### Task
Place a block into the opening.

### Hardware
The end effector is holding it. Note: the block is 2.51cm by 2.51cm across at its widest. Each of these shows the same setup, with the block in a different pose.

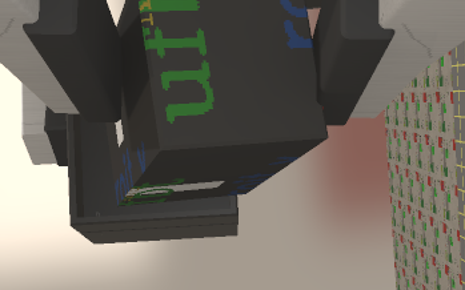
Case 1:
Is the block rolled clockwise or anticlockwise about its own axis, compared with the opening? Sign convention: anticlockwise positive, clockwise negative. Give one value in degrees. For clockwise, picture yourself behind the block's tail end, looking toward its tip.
5
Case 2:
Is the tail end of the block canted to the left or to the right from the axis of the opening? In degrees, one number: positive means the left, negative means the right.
-16
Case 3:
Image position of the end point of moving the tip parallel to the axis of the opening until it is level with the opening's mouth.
(174, 142)

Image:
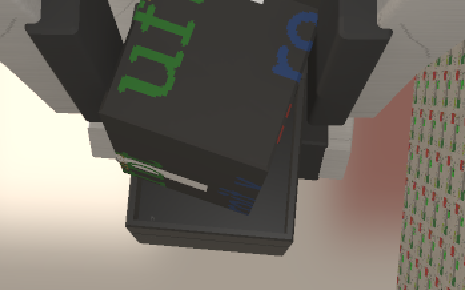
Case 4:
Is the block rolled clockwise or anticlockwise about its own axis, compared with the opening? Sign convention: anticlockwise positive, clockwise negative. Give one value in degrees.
-14
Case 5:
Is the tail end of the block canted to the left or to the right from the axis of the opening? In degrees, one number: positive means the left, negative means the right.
-2
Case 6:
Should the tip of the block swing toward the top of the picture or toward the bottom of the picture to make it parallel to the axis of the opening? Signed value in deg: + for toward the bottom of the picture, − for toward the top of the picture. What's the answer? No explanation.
0
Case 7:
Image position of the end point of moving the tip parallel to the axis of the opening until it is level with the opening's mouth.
(207, 137)

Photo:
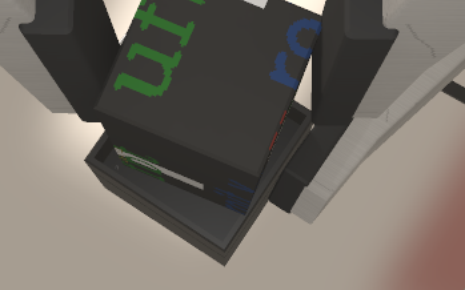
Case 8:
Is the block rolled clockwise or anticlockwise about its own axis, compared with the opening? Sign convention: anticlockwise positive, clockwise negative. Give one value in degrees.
11
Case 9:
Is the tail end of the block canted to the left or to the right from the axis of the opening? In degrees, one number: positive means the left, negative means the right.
-1
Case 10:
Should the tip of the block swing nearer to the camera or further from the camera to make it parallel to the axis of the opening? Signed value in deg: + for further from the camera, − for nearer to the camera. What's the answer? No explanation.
-2
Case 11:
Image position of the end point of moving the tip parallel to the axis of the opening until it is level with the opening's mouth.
(210, 133)

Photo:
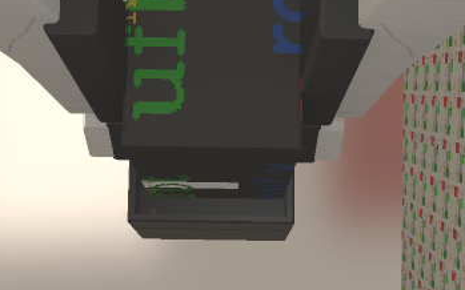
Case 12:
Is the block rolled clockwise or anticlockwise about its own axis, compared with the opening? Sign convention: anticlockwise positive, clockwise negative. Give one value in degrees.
0
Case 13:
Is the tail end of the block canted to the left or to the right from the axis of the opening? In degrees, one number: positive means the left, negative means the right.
0
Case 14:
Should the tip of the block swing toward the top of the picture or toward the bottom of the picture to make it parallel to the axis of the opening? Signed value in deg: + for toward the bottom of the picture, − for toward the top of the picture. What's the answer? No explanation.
0
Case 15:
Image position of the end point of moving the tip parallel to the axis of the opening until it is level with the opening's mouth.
(218, 140)
